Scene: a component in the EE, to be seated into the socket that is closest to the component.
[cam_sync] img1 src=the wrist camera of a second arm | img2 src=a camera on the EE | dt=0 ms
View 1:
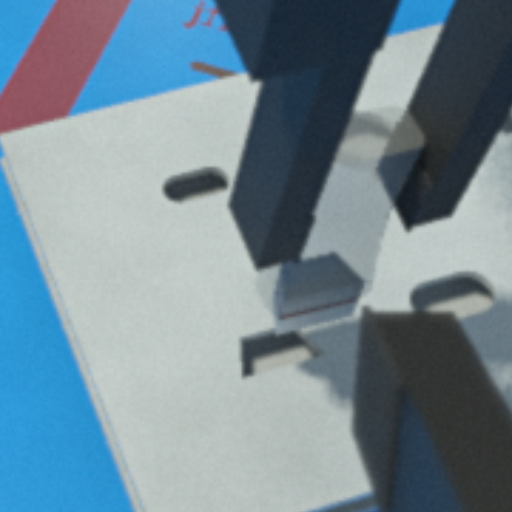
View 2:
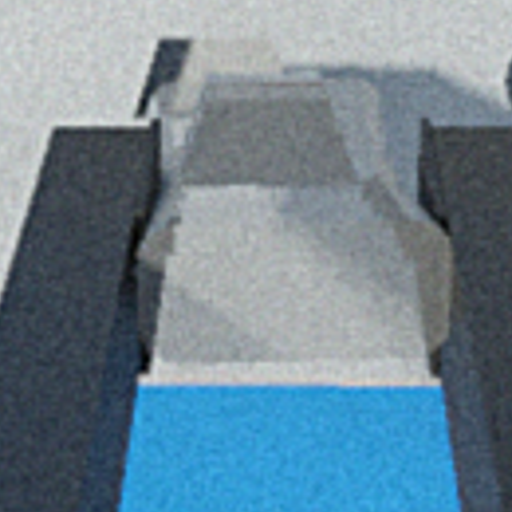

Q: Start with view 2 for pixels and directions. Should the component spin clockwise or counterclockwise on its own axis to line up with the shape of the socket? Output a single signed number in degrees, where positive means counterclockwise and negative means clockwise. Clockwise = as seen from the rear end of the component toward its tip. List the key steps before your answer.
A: Across its tip, its midline runs from (185, 111) to (339, 109)
Matched to the socket, that would run from (185, 111) to (339, 109)
So it's rolled about 0°
Final answer: 0
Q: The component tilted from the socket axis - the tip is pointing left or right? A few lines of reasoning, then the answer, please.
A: Tip at (262, 110)
30 mm back along its center line: (282, 217)
If it were straight, that would be at (254, 231)
The difference has a component of 25.7 px right
At about 13.96 px/mm, that's 25.7 / 13.96 = 1.8 mm
Its rear end leans asin(1.8 / 30) = 3° that way, so its tip points left
Final answer: Left
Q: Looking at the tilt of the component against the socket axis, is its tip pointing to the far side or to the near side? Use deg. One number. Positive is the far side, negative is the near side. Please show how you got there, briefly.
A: If it were straight, the component would be seen about 17° from end-on
It's seen about 15° from end-on
Its rear end leans 17 - 15 = 2° to the near side, so its tip points to the far side
Final answer: +2
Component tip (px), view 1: (305, 310)
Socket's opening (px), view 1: (275, 348)
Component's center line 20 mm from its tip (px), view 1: (327, 239)
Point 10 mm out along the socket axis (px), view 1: (281, 318)
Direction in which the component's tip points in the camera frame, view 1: [-0.05, 0.61, 0.79]
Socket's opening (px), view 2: (215, 79)
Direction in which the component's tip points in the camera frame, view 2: [-0.06, -0.24, 0.97]
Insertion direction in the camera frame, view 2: [0.01, -0.27, 0.96]
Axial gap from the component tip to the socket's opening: 10.3 mm
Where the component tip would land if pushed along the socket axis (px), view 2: (264, 79)
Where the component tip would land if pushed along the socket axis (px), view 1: (298, 340)
